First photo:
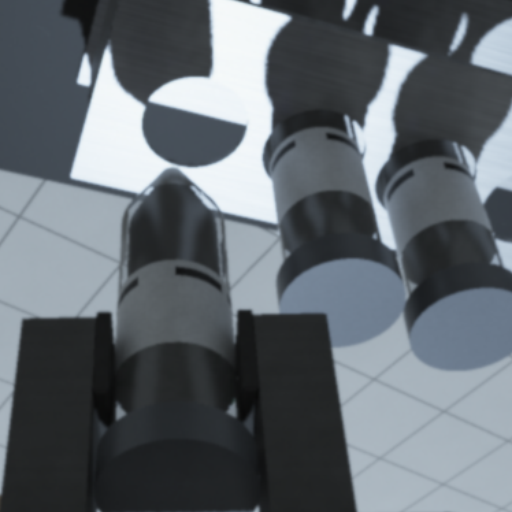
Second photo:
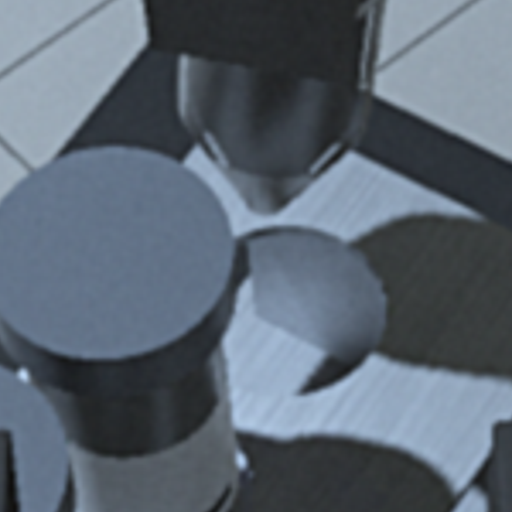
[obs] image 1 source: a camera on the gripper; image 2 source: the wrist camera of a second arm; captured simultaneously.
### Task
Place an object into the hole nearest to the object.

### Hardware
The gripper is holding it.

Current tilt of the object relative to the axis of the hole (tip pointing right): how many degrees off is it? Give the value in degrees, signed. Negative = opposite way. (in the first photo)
0

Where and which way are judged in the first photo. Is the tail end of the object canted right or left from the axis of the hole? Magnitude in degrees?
0 degrees

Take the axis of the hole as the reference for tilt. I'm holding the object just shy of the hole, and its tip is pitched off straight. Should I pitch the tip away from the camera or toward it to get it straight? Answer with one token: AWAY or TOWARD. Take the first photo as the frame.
TOWARD

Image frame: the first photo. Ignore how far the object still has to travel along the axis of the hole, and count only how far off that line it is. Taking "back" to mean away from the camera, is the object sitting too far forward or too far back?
too far back

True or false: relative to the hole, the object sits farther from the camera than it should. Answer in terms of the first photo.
True
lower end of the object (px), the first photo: (172, 176)
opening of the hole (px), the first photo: (194, 124)
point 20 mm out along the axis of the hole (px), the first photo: (198, 190)
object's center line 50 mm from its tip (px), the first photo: (175, 358)
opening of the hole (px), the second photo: (284, 309)
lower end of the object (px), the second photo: (265, 197)
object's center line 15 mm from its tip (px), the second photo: (274, 107)
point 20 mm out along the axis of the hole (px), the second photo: (275, 196)
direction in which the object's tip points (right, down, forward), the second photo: [-0.06, 0.45, 0.89]
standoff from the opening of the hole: 12.5 mm
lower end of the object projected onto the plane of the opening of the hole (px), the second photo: (271, 267)
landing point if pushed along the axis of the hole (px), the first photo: (170, 136)

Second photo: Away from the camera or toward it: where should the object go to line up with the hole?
Toward it

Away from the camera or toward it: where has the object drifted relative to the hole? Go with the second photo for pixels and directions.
Away from it
